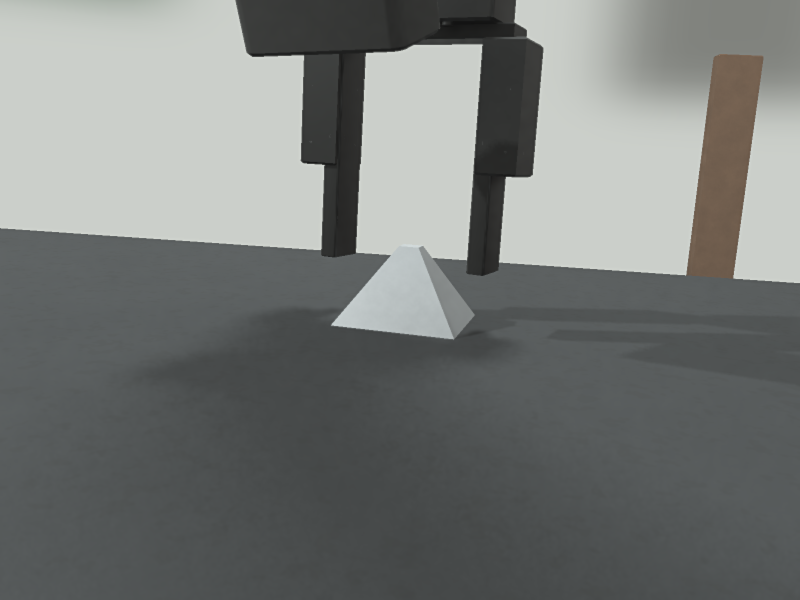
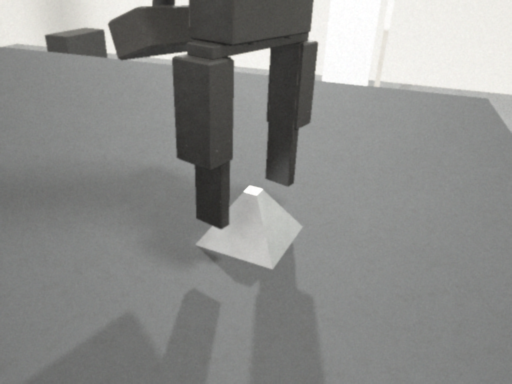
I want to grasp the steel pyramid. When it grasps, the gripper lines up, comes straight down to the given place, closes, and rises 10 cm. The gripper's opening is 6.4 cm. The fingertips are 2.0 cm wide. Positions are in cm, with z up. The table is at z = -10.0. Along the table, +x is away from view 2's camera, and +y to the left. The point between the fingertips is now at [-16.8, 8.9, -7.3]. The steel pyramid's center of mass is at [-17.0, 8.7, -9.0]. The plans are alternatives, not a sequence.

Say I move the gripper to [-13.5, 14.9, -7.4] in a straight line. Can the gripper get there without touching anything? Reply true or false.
true

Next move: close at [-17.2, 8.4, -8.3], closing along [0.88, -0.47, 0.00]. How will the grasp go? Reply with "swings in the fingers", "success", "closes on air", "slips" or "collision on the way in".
slips

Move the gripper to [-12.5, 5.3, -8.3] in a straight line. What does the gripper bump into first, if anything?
The steel pyramid

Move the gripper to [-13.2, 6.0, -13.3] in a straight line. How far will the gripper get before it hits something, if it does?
About 1.8 cm

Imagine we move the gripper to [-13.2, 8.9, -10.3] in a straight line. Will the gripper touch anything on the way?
Yes
